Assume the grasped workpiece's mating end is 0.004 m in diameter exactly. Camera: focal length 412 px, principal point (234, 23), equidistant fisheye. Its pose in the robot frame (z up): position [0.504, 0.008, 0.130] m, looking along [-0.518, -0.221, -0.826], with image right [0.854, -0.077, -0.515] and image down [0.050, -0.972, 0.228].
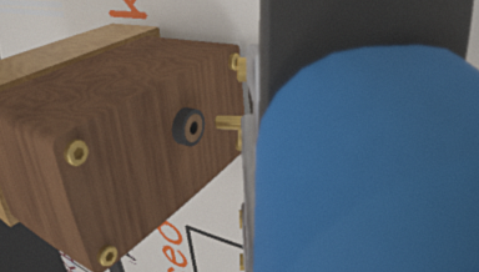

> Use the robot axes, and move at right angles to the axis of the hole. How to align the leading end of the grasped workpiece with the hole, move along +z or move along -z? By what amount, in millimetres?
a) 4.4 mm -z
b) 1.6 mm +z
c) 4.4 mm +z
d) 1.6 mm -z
b
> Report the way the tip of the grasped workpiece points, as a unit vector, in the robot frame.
[-0.99, -0.12, 0.06]
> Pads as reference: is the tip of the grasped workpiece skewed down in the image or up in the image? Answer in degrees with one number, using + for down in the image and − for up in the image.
12
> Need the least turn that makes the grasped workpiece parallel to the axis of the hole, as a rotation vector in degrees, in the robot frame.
[0, -4, -7]
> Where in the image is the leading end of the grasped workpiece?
(217, 121)
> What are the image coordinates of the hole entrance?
(193, 128)
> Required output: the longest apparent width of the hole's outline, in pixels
14 px
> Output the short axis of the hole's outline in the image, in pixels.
8 px
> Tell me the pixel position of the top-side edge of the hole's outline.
(195, 121)
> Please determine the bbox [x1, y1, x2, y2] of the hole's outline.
[189, 121, 198, 134]
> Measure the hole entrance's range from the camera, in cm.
12.7 cm
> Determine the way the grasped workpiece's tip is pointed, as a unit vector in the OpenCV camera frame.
[-0.87, 0.09, 0.49]
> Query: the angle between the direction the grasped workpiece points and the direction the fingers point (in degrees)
62°
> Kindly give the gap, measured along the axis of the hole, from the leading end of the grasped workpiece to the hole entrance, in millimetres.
7.9 mm
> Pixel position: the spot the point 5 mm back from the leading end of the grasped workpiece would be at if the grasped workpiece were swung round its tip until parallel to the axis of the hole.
(231, 124)
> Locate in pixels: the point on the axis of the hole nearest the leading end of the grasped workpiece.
(215, 133)
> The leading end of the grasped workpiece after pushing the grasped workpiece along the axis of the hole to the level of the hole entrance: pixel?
(195, 117)
